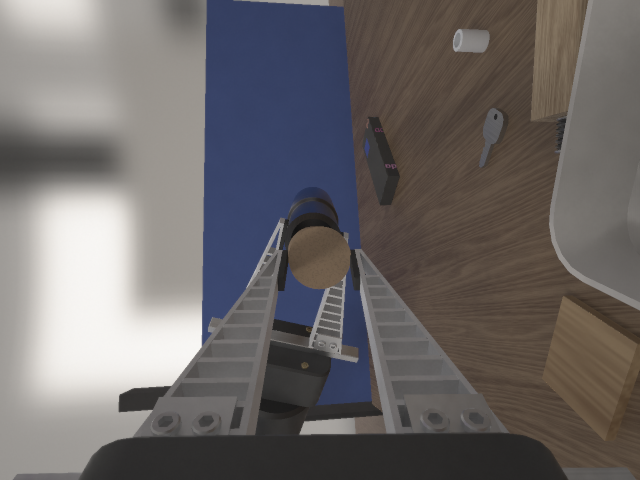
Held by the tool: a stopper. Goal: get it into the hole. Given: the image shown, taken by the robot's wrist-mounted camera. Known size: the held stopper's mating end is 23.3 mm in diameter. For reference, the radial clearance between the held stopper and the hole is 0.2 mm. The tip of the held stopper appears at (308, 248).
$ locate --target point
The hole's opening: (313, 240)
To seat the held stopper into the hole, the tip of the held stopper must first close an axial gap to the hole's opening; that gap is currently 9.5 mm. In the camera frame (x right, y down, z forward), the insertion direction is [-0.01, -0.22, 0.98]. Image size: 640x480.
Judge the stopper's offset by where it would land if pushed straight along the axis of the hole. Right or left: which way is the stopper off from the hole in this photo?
It's off to the left.

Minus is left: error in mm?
-2.2 mm

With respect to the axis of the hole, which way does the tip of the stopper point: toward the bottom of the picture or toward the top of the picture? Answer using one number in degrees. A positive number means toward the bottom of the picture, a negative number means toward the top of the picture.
9.0

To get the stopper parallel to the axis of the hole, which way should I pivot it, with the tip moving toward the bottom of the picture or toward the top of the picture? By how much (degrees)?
up, 9.0°

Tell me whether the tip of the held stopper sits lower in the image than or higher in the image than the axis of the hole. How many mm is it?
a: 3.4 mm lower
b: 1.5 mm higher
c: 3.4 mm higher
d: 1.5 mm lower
d

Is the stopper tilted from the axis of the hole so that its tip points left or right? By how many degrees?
left, 5.9°

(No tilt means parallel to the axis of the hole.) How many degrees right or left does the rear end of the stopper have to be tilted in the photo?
5.9° left.
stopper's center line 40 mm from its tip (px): (318, 256)
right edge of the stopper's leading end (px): (326, 247)
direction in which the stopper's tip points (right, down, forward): [-0.12, -0.06, 0.99]
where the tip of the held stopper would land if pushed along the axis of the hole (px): (308, 243)
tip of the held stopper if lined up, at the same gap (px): (313, 245)
